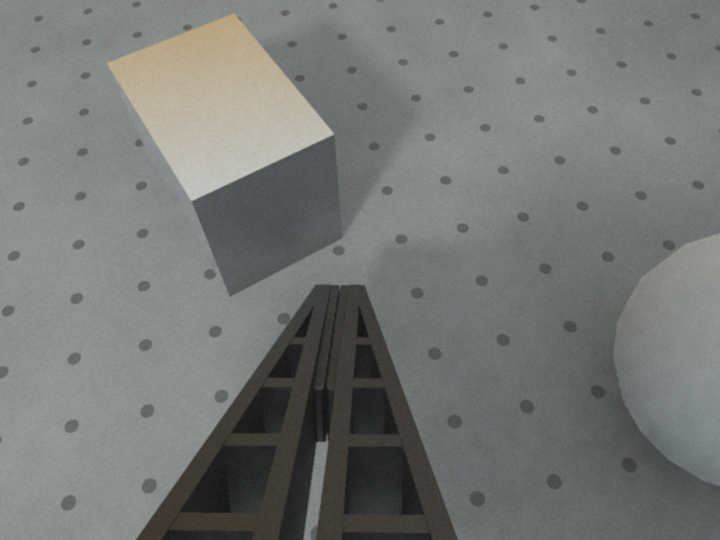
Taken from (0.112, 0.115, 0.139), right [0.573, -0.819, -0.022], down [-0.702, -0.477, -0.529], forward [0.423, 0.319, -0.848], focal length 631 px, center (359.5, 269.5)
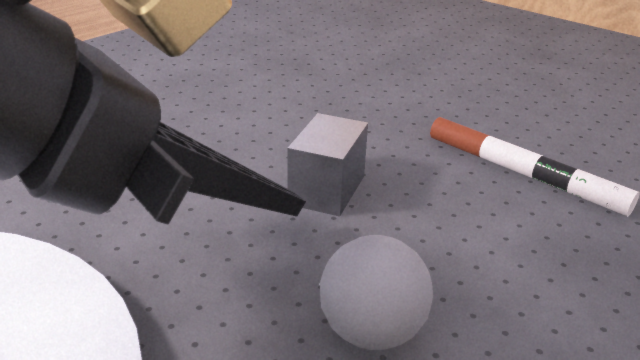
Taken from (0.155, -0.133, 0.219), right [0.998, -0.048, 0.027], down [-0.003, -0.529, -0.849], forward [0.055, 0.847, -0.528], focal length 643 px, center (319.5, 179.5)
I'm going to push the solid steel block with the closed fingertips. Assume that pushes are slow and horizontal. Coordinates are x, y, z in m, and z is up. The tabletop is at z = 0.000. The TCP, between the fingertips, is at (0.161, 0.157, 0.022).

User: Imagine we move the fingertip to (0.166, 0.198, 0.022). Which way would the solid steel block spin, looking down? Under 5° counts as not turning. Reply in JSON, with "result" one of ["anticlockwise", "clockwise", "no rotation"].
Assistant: {"result": "clockwise"}

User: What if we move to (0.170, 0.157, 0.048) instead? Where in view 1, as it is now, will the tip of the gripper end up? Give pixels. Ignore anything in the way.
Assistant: (361, 202)

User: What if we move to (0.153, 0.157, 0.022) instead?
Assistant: (316, 335)
